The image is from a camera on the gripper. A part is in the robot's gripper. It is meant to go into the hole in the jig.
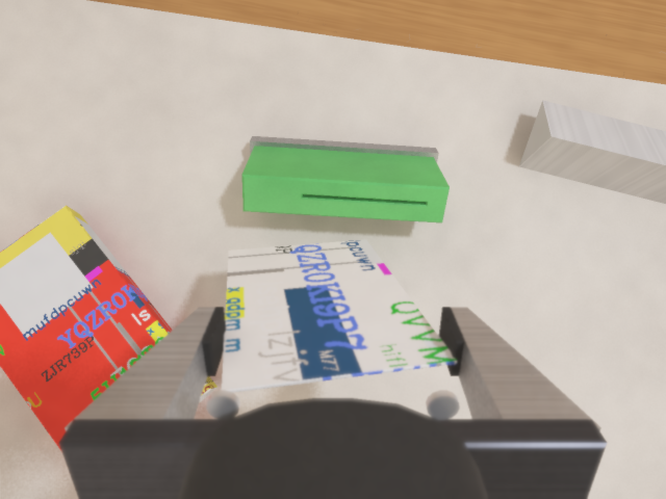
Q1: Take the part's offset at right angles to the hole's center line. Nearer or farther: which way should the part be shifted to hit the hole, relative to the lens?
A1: Nearer

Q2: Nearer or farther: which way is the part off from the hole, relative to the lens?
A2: Farther

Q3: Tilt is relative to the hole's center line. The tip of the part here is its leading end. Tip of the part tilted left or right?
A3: Left

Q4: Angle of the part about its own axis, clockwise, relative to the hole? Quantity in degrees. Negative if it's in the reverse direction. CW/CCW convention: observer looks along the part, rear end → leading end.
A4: -3.8

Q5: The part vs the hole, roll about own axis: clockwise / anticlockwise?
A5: anticlockwise

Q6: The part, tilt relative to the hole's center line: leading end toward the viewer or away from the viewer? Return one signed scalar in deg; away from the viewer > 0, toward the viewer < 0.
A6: 9.7

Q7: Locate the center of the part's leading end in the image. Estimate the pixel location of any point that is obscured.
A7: (299, 245)

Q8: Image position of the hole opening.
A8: (364, 200)

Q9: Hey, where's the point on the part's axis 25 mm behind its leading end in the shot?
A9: (307, 270)

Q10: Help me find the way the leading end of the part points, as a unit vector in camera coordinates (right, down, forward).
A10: [-0.18, -0.35, 0.92]

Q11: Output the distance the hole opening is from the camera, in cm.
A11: 20.9 cm

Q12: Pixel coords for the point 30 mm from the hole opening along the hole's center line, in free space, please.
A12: (369, 233)

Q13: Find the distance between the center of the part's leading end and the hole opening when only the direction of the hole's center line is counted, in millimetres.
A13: 29

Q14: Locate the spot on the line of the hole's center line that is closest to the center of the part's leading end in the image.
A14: (369, 232)

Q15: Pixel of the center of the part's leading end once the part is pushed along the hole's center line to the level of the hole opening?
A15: (303, 212)
